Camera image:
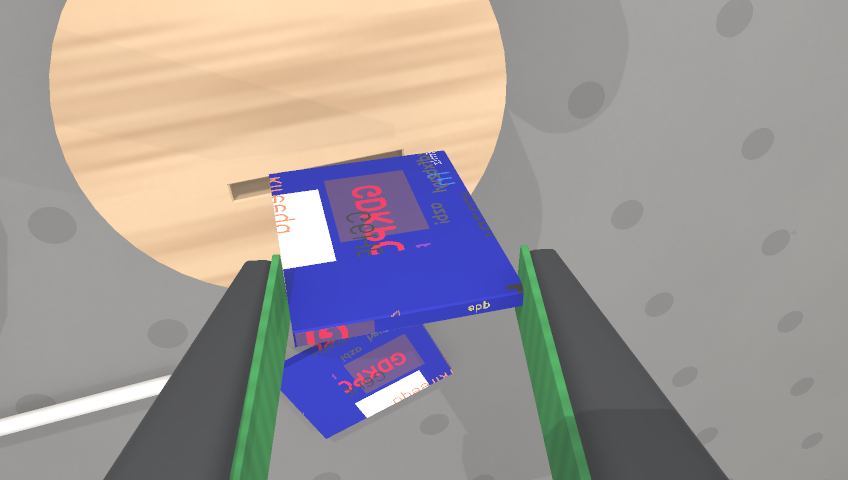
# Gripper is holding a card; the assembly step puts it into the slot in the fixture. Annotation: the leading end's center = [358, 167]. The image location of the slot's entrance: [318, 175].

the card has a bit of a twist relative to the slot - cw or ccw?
cw
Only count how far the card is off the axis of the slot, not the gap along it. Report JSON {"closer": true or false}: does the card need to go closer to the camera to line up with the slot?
{"closer": false}
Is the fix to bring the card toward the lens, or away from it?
Away from the lens, 2 mm.
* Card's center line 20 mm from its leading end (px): [389, 251]
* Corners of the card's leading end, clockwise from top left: [268, 173], [443, 149], [443, 162], [270, 186]
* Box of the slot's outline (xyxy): [229, 150, 404, 201]
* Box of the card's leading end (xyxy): [268, 149, 443, 186]
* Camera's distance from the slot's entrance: 10.2 cm
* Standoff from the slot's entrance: 4 mm
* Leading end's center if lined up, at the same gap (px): [322, 190]
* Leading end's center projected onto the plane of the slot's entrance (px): [353, 154]
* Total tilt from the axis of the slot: 0 degrees
